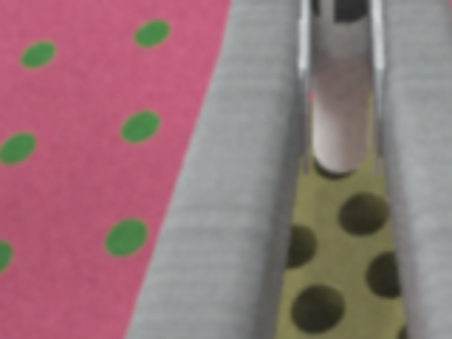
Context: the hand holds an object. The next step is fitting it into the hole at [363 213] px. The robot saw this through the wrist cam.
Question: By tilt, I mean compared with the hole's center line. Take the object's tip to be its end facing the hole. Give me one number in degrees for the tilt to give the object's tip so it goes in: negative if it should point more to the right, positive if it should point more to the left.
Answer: -12°
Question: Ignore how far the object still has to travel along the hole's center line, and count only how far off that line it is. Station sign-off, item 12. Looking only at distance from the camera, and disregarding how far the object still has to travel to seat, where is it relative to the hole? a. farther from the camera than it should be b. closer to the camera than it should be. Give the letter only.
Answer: b
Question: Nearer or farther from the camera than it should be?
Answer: nearer
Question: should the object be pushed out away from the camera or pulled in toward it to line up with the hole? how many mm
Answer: pushed out away from the camera, 6.7 mm
